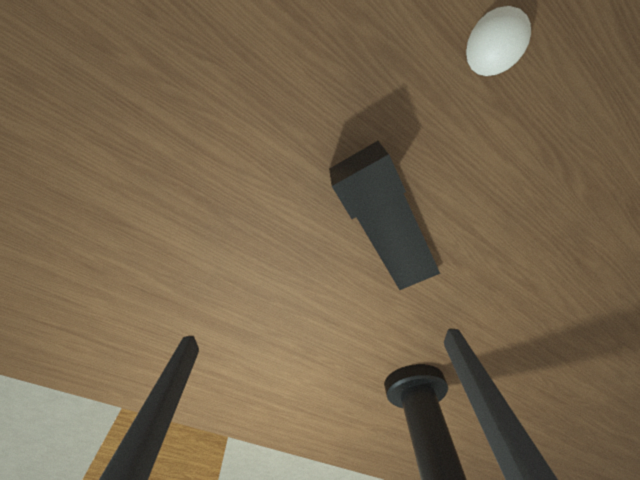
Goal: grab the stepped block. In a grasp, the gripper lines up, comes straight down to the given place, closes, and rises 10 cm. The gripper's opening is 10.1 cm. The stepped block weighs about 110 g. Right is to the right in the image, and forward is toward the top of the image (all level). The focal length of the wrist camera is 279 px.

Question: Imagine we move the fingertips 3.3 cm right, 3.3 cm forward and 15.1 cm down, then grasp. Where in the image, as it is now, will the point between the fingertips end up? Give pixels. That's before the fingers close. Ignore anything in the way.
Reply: [358, 152]

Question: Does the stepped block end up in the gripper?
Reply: No.

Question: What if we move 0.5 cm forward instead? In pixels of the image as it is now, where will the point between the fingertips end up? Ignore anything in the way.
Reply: [321, 330]

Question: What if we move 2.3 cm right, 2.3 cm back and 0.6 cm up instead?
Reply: [374, 383]

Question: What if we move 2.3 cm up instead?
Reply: [322, 396]

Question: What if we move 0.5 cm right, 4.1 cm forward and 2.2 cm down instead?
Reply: [334, 224]
